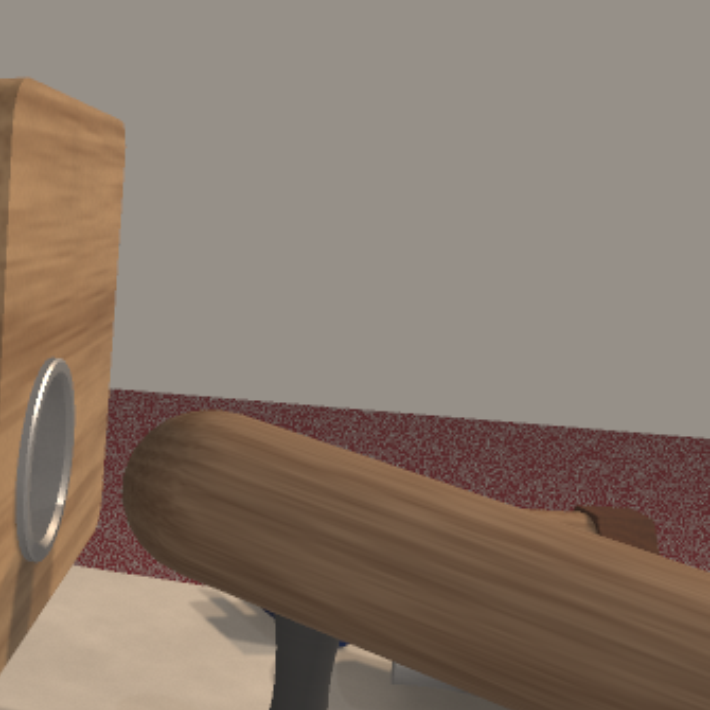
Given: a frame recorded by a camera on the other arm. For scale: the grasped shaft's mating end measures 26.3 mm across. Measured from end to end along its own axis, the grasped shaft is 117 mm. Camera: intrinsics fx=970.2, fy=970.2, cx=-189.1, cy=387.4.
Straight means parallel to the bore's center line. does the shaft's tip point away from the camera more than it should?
no
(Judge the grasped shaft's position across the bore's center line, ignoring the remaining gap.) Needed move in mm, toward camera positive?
5.2 mm
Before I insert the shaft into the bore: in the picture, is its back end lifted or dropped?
Dropped
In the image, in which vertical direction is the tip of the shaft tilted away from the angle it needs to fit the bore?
Up
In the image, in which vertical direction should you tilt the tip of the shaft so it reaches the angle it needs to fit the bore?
Down
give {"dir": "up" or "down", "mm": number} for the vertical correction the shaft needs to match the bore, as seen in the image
{"dir": "down", "mm": 0.9}
